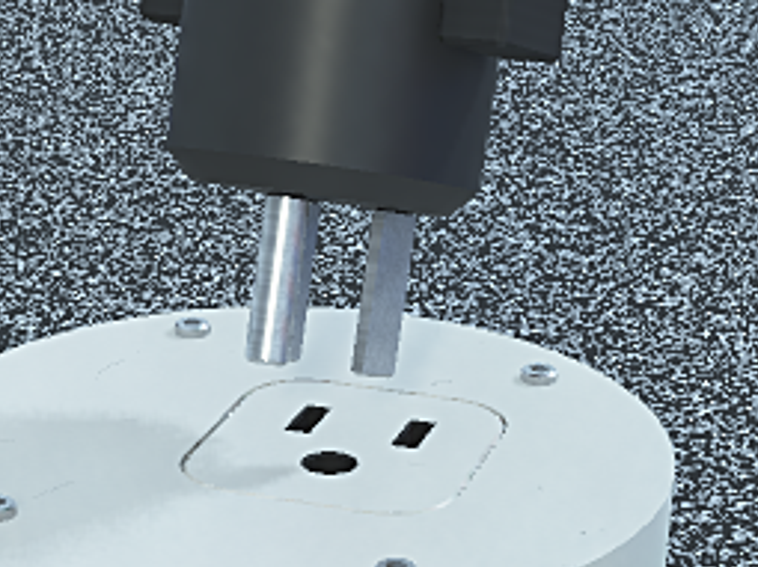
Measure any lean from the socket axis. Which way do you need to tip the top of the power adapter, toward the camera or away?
toward
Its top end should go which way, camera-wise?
Toward the camera.
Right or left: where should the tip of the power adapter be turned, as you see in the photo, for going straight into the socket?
right
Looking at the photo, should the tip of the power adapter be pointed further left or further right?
It should be pointed further right.
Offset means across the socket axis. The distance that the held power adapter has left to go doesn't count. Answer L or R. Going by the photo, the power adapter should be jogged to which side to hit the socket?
R
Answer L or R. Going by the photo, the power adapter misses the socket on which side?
L
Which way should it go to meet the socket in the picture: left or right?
Right
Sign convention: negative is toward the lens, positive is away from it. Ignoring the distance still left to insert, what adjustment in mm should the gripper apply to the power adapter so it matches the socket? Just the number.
6
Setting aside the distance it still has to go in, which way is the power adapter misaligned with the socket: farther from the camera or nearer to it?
Nearer
